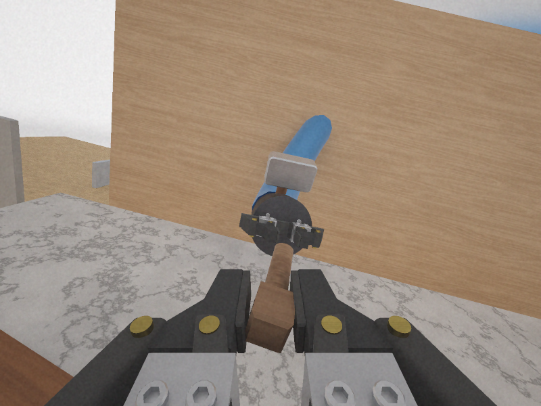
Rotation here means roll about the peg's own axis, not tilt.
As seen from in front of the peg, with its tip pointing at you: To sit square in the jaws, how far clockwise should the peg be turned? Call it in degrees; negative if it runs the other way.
16.1

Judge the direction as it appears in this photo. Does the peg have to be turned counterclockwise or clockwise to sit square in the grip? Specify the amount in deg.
16.1° counterclockwise

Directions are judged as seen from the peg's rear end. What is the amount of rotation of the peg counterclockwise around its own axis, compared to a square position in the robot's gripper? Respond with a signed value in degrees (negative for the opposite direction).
-16.1
